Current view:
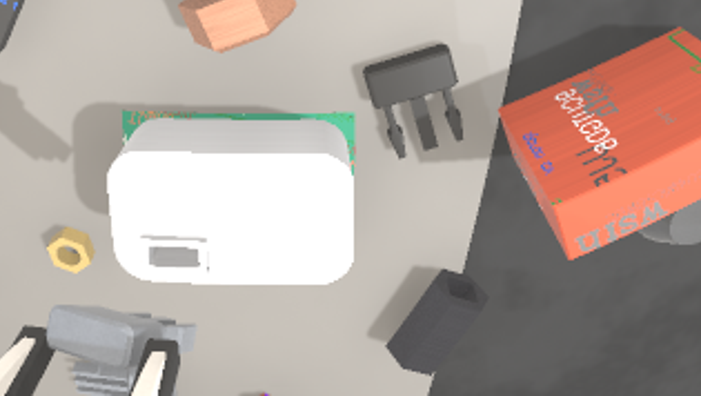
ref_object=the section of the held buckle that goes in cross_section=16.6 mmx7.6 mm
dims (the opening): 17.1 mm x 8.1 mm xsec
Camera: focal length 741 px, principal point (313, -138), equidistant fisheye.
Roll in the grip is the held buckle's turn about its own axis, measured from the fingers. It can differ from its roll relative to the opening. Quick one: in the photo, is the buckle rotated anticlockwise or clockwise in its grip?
It's rotated clockwise in its grip.

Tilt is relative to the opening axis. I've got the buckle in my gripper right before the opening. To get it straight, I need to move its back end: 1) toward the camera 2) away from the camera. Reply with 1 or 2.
2

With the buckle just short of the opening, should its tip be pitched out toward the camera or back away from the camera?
Out toward the camera

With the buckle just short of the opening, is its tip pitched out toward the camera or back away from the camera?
Back away from the camera

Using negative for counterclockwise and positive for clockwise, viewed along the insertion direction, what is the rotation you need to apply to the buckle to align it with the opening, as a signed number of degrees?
-6°

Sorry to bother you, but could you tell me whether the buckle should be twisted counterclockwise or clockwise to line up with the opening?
Counterclockwise

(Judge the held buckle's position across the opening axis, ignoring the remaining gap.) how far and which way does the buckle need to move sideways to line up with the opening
5 mm left

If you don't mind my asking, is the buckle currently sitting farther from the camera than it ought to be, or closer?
closer

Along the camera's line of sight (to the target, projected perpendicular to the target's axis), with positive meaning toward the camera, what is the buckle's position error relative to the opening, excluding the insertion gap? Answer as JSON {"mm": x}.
{"mm": 8}

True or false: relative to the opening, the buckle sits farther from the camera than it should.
False

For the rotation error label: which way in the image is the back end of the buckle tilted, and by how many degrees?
Left, 22°

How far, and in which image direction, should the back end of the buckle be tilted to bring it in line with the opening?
22° to the right

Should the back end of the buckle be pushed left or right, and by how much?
Right, 22°
